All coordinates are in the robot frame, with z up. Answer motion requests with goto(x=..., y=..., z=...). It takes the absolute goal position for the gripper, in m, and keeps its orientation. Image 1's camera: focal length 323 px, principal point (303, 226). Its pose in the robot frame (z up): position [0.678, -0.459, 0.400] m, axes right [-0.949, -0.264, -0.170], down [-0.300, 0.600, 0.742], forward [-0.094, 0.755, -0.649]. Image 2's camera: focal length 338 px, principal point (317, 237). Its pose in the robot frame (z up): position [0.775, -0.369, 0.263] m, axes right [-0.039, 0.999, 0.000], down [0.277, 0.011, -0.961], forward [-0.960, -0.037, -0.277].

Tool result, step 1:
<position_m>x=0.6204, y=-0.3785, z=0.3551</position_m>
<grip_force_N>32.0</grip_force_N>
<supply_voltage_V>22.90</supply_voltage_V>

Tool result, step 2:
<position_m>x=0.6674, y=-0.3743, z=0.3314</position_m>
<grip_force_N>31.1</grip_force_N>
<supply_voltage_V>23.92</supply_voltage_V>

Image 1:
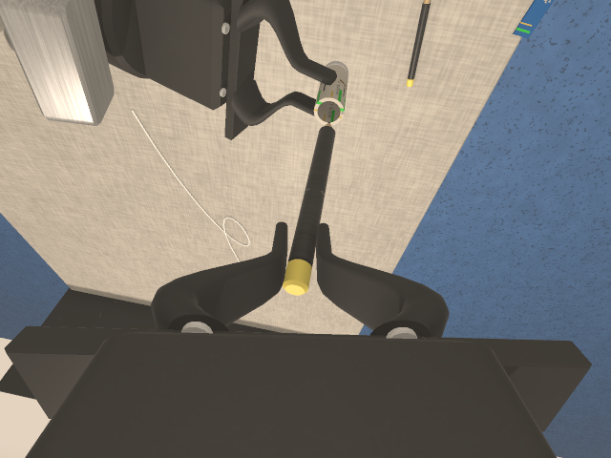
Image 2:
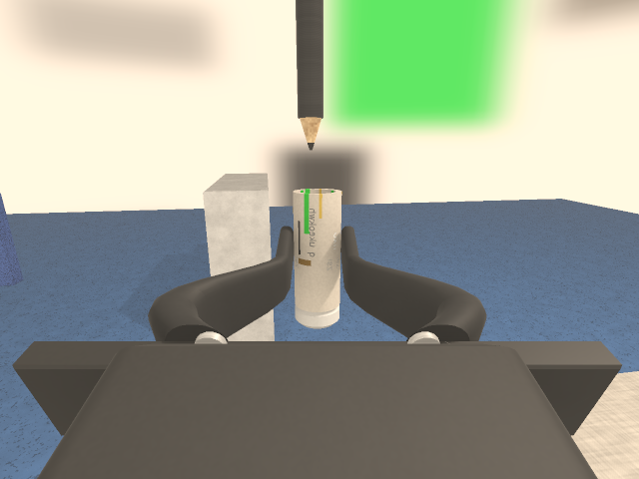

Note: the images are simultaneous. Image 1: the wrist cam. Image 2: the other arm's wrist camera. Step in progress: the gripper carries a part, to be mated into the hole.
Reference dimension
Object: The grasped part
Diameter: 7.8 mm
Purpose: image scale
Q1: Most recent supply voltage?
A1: 23.92 V

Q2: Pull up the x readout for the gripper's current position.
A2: 0.6674 m

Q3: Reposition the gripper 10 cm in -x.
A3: goto(x=0.5674, y=-0.3743, z=0.3314)
